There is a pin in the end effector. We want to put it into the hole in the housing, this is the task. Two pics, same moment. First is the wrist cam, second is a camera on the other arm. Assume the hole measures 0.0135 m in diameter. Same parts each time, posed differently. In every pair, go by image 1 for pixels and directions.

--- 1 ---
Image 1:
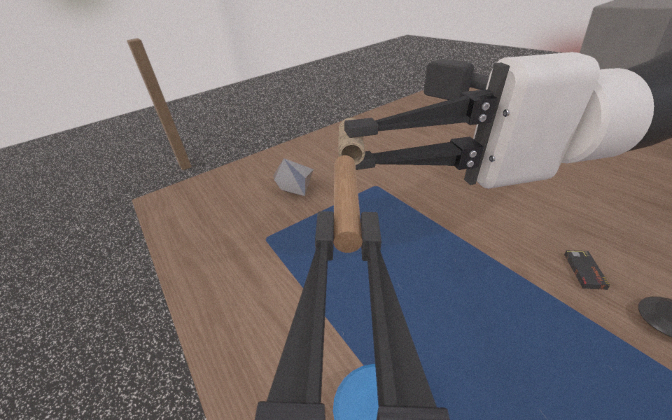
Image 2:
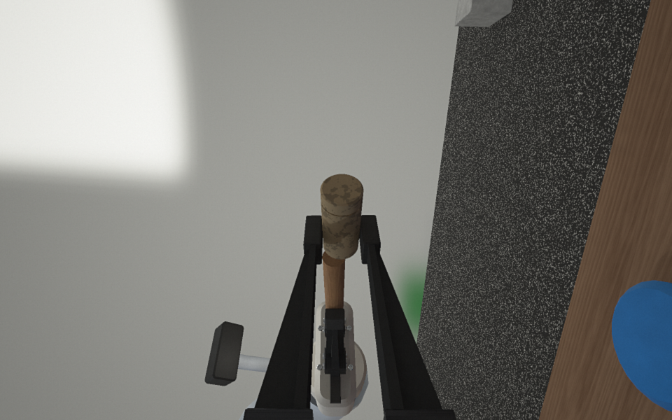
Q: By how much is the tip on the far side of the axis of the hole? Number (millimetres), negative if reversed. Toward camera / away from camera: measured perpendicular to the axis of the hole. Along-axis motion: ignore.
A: -4
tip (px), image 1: (344, 164)

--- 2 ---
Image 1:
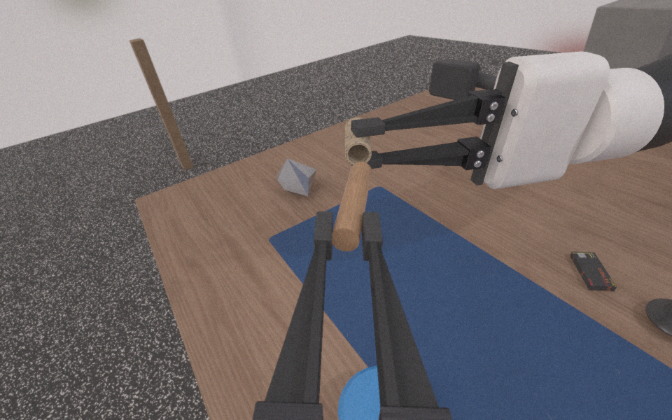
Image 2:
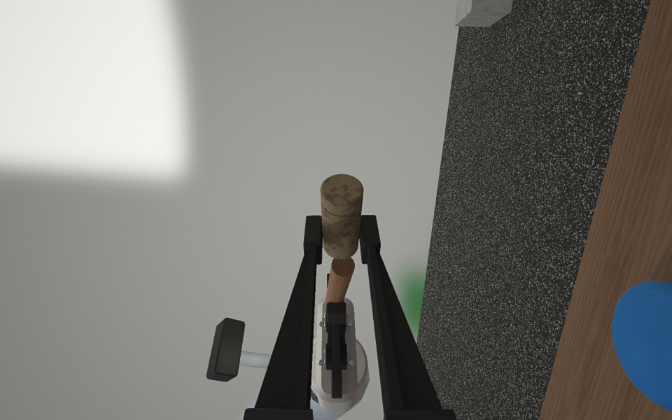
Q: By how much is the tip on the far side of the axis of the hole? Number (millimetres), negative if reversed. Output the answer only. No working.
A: 2
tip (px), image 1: (361, 171)

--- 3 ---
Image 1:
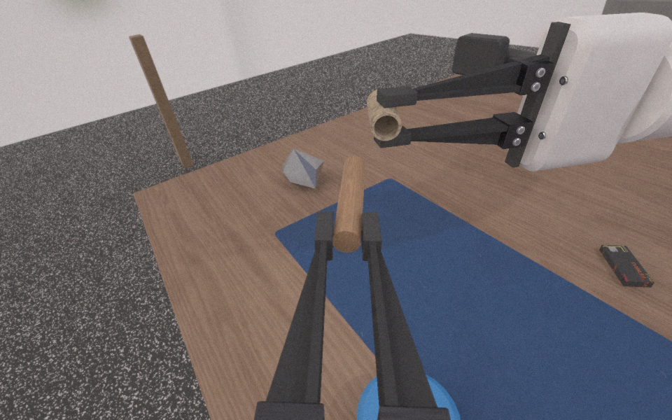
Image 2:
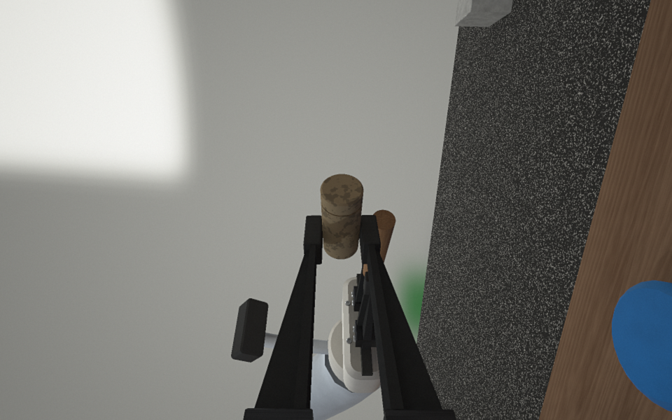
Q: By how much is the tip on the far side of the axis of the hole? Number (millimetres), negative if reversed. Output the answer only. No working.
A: 19
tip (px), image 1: (354, 165)

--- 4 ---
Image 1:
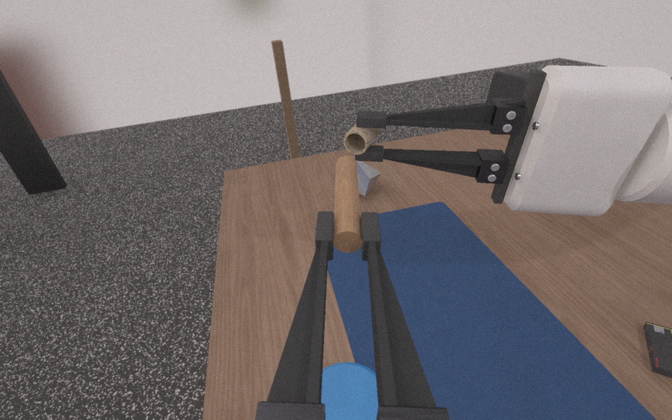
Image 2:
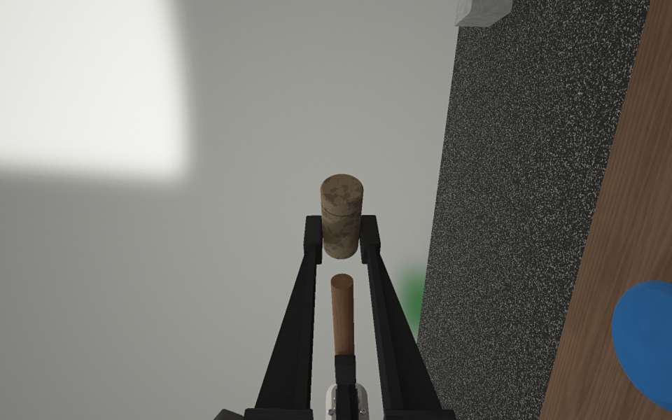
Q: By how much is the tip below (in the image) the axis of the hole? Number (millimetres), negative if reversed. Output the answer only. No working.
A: 1
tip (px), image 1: (346, 164)
